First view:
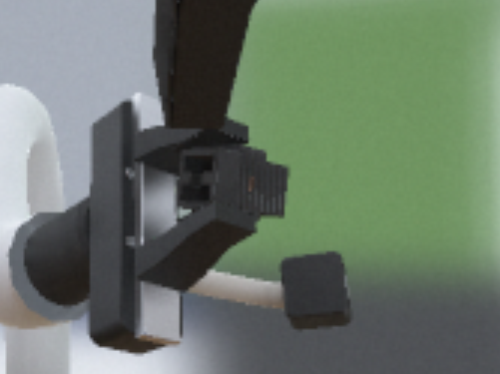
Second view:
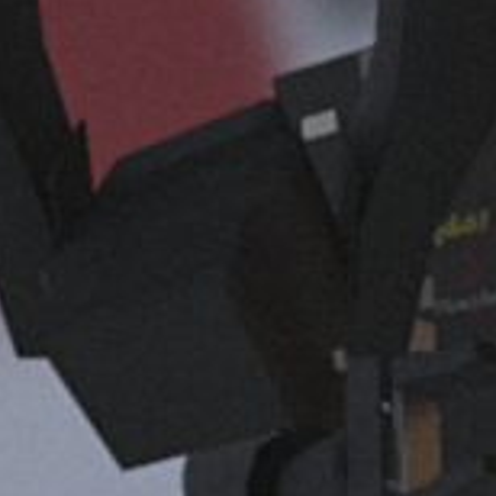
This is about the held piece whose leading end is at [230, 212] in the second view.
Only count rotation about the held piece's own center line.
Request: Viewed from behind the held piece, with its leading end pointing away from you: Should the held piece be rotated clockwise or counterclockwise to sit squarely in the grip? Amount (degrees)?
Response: 23.1° clockwise

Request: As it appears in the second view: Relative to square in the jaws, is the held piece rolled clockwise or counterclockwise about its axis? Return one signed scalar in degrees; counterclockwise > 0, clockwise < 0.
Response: 23.1
